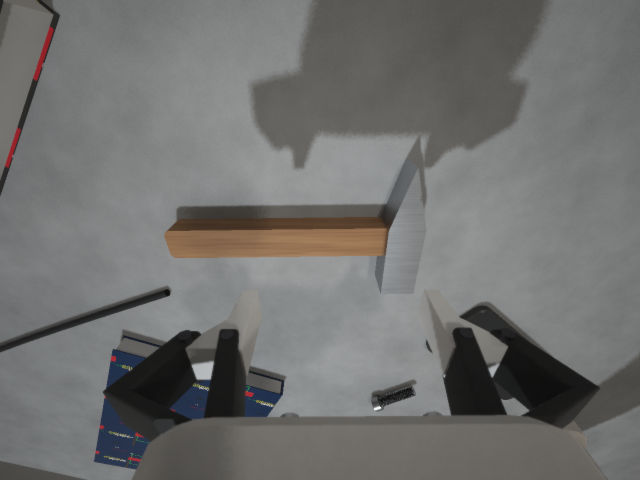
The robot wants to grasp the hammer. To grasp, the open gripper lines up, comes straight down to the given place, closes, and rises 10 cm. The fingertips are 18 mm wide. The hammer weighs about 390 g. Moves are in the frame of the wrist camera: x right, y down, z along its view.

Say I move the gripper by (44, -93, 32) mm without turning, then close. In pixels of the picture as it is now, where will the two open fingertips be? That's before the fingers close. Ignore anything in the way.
(347, 131) and (476, 131)

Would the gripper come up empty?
Yes.
